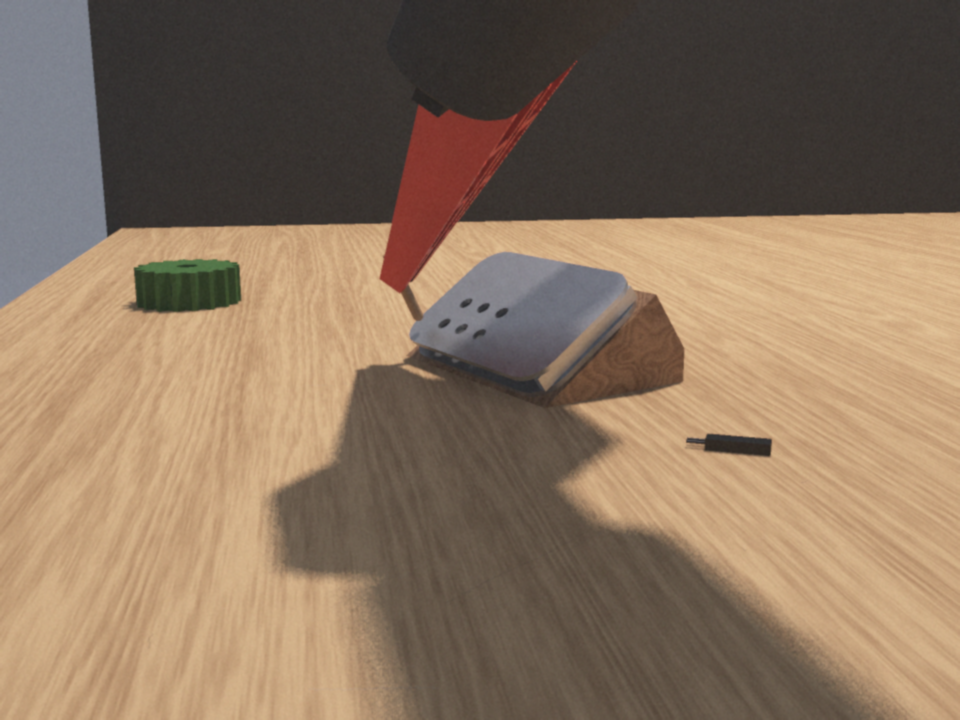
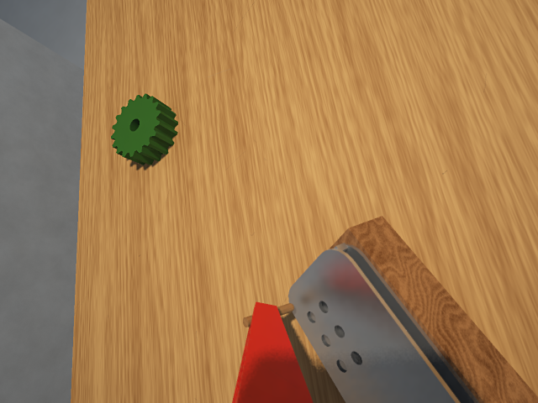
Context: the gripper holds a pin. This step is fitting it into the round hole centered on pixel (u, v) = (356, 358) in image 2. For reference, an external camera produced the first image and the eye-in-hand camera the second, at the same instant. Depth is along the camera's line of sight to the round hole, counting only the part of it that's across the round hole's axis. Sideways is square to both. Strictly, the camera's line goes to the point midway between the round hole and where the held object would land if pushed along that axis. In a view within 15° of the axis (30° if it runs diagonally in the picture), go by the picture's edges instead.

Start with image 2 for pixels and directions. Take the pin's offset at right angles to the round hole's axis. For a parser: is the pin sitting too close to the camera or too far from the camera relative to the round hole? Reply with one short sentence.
It is too far from the camera.
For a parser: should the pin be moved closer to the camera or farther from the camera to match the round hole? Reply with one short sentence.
It should be moved closer to the camera.
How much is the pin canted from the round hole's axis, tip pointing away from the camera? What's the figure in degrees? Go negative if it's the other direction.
9
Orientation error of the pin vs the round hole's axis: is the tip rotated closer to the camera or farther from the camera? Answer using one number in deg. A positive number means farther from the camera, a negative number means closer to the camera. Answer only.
9
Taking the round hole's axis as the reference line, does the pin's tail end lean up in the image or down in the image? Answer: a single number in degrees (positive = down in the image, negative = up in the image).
-5
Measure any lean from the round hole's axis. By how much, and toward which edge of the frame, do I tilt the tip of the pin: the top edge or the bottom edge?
5° toward the top edge
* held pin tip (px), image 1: [420, 320]
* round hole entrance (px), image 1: [501, 312]
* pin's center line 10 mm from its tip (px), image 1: [409, 299]
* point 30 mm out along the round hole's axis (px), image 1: [463, 252]
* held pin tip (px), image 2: [292, 306]
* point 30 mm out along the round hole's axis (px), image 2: [308, 395]
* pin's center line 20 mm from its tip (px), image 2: [263, 316]
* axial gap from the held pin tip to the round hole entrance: 3.4 mm
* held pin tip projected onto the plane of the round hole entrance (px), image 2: [297, 304]
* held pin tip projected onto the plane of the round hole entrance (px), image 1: [424, 326]
